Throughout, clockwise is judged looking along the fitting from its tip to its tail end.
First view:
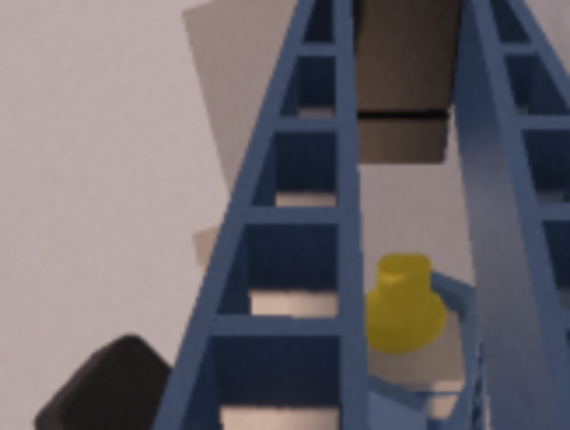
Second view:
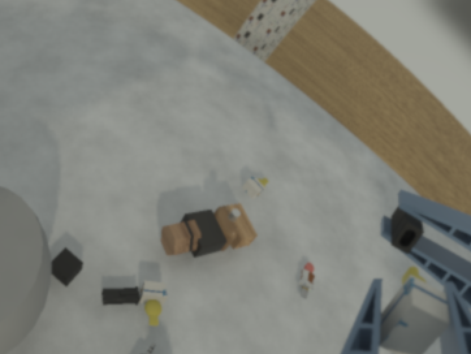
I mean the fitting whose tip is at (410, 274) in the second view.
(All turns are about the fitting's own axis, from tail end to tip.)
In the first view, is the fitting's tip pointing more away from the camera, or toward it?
Toward

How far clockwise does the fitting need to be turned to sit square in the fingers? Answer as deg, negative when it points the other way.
+28.7

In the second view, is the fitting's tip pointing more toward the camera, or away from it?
Away
